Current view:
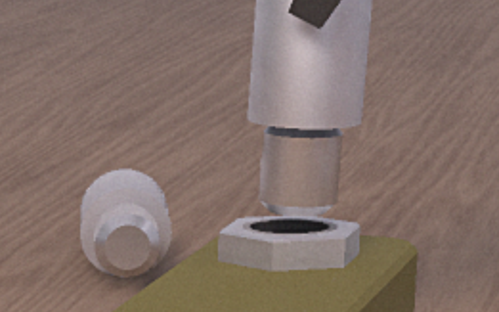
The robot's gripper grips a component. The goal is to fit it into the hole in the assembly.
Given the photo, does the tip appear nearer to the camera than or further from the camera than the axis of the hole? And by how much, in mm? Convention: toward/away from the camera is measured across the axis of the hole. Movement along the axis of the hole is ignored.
3.8 mm nearer
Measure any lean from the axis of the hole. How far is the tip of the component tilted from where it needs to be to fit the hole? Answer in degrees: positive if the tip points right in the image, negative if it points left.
-2°
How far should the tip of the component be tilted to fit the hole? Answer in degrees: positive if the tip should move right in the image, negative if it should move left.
+2°
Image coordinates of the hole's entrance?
(289, 226)
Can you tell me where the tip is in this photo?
(296, 211)
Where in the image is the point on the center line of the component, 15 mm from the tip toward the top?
(304, 113)
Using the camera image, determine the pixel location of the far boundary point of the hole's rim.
(290, 219)
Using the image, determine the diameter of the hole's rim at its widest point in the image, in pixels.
81
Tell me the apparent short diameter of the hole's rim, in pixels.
15
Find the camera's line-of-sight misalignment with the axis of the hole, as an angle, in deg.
79
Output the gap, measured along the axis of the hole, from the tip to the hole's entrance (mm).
3.1
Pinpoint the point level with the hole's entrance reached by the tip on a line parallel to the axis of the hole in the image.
(295, 231)
